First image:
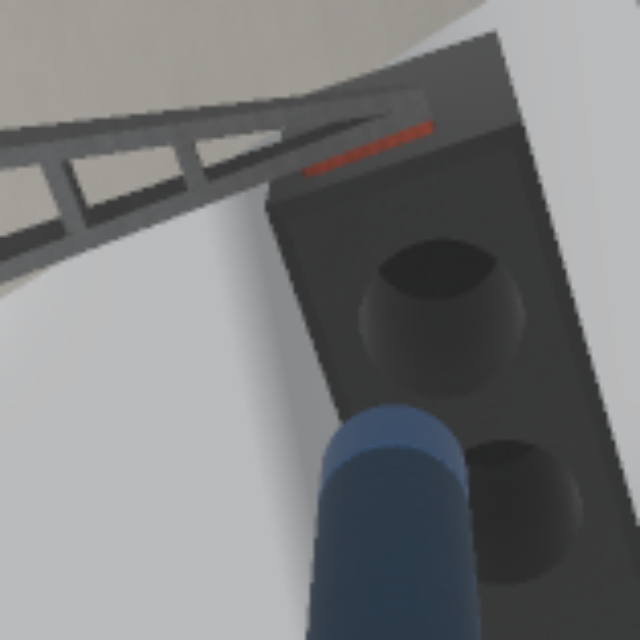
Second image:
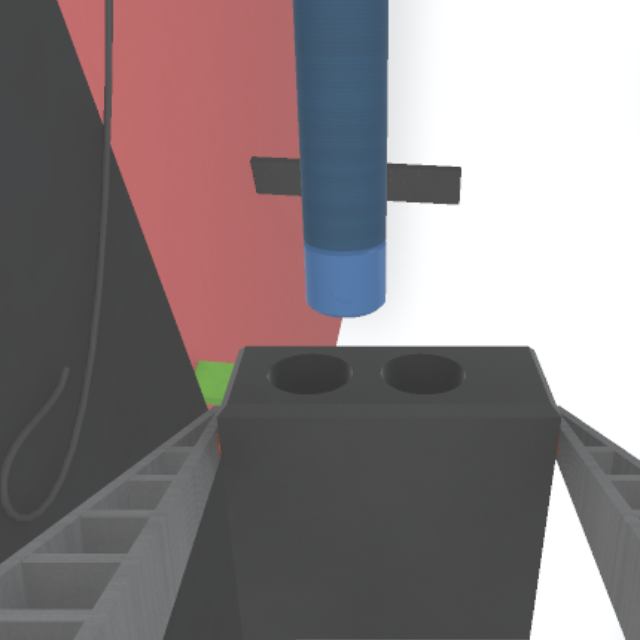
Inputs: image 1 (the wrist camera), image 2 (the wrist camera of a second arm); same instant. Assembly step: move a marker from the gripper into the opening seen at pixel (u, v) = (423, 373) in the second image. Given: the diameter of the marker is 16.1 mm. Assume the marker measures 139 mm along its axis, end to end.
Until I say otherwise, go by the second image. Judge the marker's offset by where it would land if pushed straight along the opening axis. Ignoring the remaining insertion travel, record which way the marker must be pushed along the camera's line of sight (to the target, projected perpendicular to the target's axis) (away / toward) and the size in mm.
Away, 9.2 mm
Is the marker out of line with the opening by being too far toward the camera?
Yes
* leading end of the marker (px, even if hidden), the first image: [393, 471]
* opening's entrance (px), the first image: [503, 514]
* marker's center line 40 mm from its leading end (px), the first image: [393, 621]
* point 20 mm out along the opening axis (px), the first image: [512, 578]
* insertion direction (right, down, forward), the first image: [0.00, -0.47, 0.88]
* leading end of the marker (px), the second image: [346, 303]
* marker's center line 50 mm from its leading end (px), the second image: [341, 32]
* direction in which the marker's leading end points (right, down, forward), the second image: [0.00, 0.87, 0.49]
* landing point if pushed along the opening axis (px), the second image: [347, 392]
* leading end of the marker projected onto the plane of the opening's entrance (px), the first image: [393, 410]
